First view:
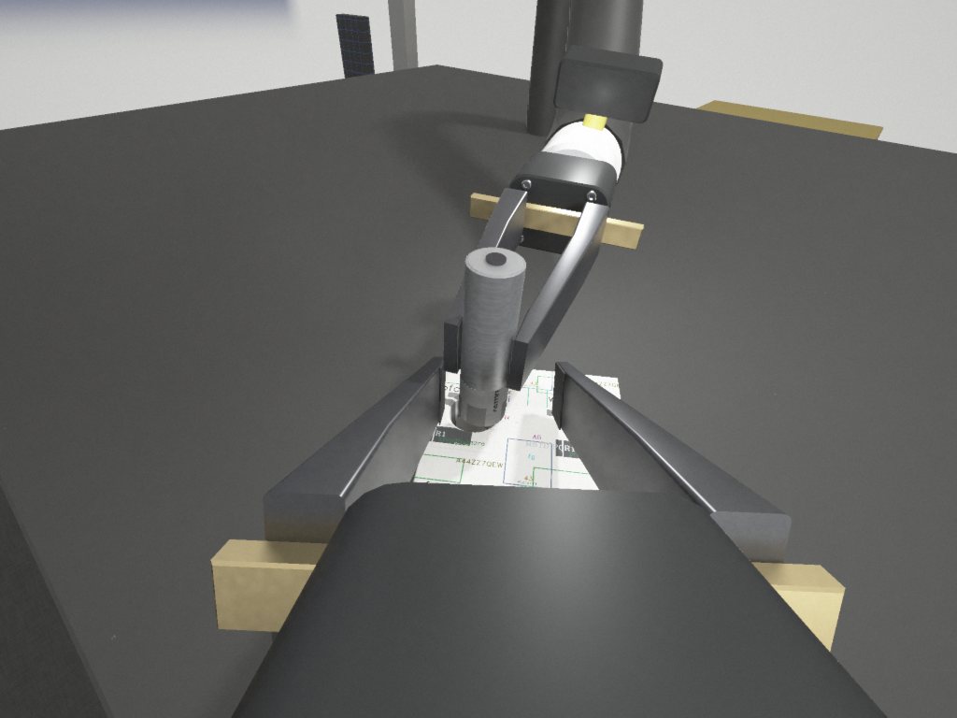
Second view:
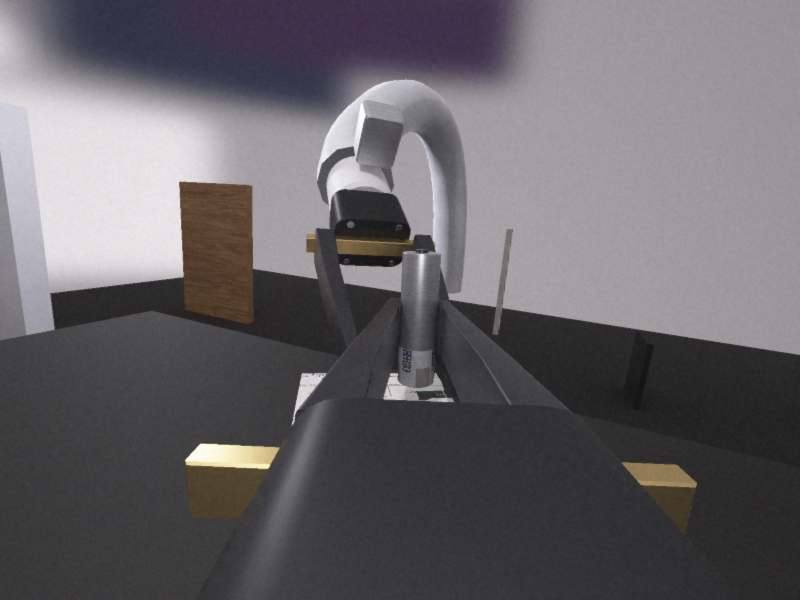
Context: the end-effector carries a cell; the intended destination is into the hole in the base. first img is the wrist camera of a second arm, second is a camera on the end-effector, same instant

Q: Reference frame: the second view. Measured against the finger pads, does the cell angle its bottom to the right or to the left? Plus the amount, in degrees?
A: 0°

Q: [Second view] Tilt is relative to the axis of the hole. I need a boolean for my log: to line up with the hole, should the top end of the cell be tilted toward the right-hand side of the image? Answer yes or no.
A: yes

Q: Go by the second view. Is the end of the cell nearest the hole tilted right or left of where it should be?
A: right

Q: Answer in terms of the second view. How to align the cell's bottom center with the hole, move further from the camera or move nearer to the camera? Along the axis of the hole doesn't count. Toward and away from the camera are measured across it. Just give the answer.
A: Nearer

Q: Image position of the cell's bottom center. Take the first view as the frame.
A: (481, 409)

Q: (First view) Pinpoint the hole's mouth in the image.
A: (474, 411)

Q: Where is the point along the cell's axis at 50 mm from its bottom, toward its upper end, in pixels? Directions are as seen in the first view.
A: (491, 302)

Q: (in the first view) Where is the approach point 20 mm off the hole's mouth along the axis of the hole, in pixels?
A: (474, 376)

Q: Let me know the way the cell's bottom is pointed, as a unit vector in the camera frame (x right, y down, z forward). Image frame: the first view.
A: [-0.06, 0.75, 0.66]

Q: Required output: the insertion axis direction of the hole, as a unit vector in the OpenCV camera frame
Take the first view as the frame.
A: [-0.02, 0.76, 0.65]

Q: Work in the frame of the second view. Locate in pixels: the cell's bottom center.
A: (415, 380)

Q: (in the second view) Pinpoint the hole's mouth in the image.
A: (425, 408)

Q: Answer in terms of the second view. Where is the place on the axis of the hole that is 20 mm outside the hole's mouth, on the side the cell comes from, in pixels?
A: (429, 370)

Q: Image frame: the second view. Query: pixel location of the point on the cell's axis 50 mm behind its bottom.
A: (420, 283)

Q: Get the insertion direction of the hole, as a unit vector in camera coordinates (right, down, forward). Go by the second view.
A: [-0.08, 0.97, 0.21]

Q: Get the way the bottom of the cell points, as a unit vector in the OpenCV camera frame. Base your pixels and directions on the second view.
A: [-0.04, 0.98, 0.21]

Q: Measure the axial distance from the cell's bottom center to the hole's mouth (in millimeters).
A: 10.7 mm

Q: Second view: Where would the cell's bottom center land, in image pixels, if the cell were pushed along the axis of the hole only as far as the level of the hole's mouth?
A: (413, 399)

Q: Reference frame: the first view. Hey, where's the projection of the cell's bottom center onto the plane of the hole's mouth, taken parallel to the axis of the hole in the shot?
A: (481, 427)
